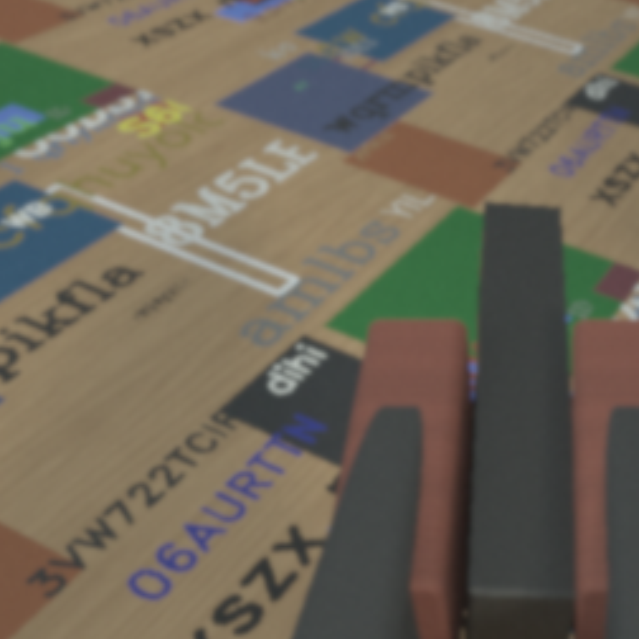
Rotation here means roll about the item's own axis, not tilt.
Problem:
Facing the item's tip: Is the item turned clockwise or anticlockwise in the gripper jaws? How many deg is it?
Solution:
anticlockwise, 6 deg

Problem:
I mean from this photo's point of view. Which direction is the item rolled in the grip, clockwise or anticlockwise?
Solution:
clockwise

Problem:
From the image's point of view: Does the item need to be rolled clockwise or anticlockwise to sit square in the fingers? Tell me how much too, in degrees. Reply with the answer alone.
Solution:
anticlockwise, 6 deg

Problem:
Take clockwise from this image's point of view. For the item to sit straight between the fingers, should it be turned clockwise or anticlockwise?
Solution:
anticlockwise
